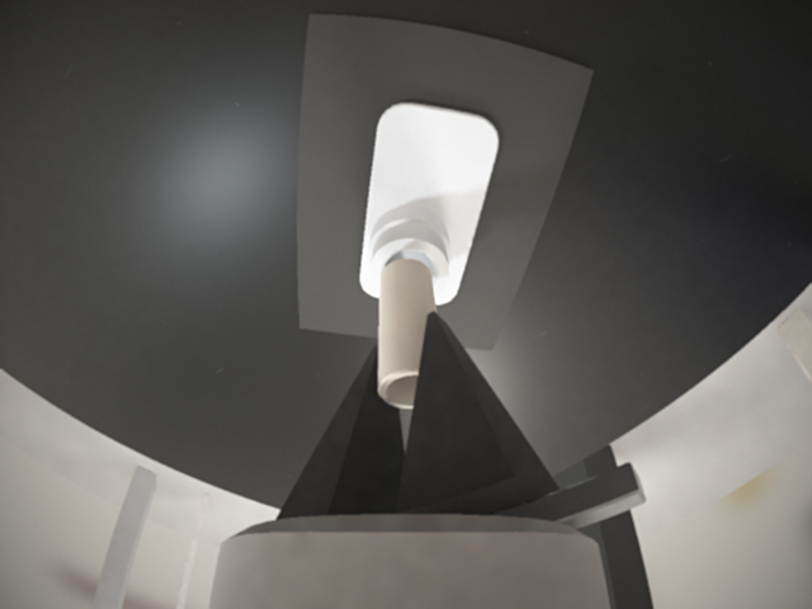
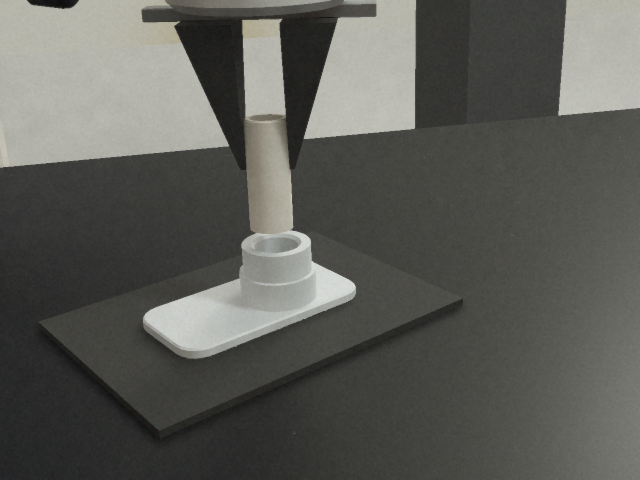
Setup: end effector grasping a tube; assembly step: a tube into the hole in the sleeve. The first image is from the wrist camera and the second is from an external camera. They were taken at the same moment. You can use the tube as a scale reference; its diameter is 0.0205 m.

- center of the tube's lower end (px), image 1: [406, 279]
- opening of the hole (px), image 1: [409, 273]
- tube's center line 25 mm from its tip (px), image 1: [408, 324]
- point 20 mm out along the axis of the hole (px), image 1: [409, 303]
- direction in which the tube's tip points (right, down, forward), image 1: [-0.04, -0.69, 0.72]
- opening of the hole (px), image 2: [276, 242]
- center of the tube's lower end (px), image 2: [271, 227]
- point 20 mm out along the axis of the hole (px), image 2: [274, 204]
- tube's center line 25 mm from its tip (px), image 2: [269, 176]
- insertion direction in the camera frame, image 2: [0.03, 0.92, 0.39]
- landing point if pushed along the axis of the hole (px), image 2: [272, 245]
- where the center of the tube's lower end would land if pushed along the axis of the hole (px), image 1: [406, 266]
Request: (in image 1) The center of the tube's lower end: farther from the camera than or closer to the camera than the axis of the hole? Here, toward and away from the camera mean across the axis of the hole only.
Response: closer
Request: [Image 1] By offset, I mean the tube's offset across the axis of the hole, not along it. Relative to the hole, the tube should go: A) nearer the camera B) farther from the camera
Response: B
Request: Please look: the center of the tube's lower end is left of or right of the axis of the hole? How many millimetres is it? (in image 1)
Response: 1 mm left
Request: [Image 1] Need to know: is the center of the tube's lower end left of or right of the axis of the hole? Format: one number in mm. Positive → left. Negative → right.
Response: 1
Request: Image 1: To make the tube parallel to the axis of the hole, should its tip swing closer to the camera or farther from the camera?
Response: farther
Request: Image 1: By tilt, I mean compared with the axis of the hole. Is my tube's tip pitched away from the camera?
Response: No.
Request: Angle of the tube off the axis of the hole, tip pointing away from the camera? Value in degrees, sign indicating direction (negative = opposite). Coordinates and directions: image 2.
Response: -4.1
